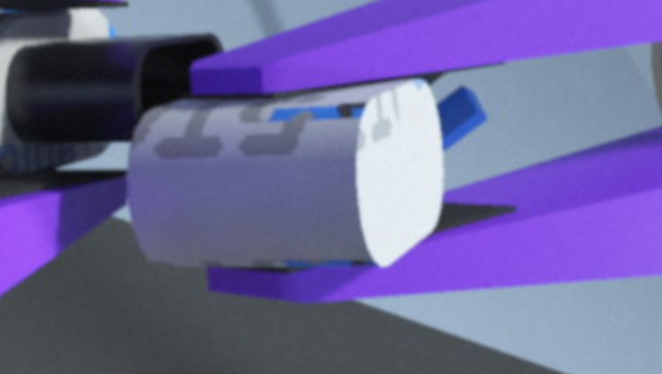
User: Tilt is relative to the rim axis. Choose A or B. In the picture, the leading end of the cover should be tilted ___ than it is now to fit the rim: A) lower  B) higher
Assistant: B
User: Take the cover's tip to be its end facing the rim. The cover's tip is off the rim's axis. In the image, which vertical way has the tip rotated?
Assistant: Down
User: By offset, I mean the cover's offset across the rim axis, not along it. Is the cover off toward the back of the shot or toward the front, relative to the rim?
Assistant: Toward the front
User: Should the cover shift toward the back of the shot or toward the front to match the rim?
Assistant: Toward the back
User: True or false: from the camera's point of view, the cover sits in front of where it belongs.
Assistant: True
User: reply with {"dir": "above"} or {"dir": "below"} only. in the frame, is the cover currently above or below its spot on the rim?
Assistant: {"dir": "below"}
